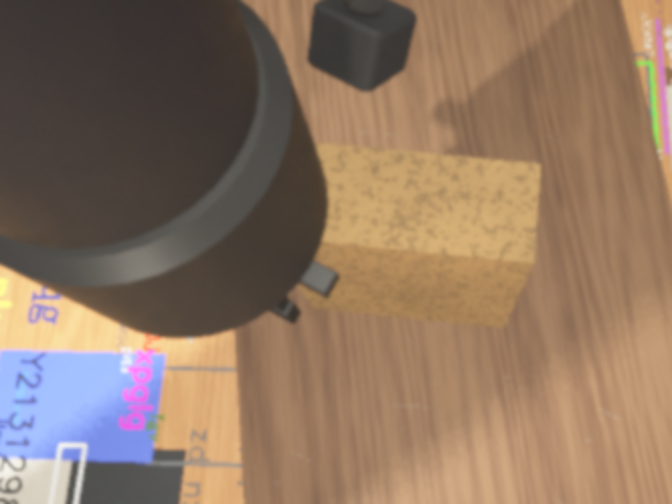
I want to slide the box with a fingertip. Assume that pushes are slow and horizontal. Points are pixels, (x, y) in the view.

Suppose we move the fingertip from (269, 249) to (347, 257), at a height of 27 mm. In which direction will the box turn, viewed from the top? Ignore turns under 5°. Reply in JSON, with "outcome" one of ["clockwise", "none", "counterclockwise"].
{"outcome": "none"}

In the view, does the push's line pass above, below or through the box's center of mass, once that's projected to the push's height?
Through it

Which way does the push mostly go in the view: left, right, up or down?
right
